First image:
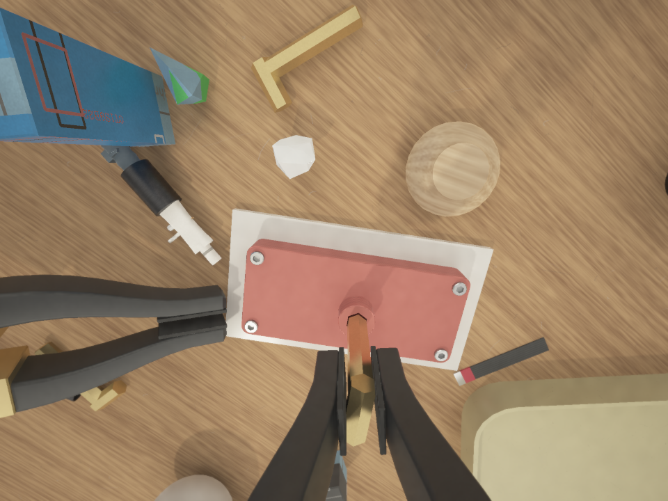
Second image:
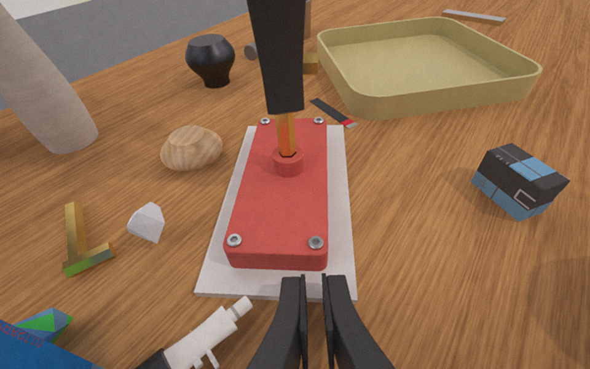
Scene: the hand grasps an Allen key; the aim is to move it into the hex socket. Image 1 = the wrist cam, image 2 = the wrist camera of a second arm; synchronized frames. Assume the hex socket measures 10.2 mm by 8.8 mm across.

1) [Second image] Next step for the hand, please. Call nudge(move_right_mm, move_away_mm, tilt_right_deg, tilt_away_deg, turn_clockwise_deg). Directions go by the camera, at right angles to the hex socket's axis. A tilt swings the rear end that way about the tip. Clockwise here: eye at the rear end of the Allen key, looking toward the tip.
nudge(0.0, 0.0, 0, 0, 0)
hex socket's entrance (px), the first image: (356, 322)
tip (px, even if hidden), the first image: (356, 323)
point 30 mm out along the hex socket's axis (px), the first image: (359, 362)
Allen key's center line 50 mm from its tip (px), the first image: (361, 402)
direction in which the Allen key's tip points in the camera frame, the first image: [0.04, -0.28, 0.96]
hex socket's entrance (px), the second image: (287, 152)
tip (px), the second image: (287, 151)
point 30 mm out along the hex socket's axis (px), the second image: (282, 102)
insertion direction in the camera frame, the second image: [0.06, 0.70, 0.71]
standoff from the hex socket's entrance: 0 mm
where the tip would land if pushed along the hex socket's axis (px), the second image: (287, 152)
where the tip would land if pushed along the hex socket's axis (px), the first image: (356, 322)

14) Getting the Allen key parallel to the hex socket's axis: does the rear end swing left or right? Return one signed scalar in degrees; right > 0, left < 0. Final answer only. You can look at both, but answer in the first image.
0

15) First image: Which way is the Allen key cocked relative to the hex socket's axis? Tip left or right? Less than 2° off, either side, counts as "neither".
neither
